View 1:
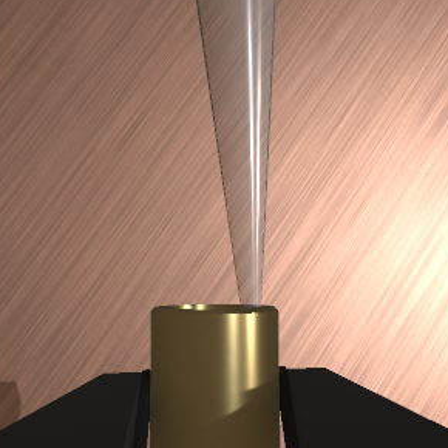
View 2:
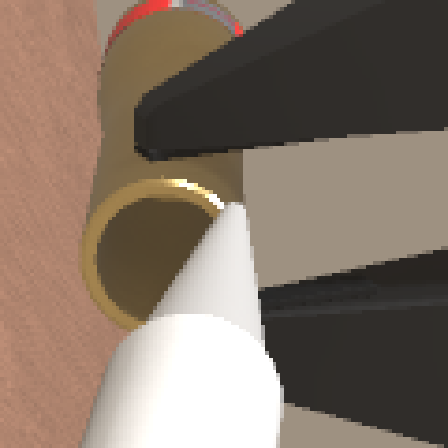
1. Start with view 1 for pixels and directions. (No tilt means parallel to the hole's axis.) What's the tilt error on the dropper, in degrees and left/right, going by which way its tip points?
2° right

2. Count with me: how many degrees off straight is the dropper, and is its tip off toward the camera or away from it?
4 degrees, toward the camera.

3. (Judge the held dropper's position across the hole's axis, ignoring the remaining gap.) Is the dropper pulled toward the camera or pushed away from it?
pulled

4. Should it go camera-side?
No.

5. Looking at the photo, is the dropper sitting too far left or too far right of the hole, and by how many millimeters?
Too far right, 4.0 mm
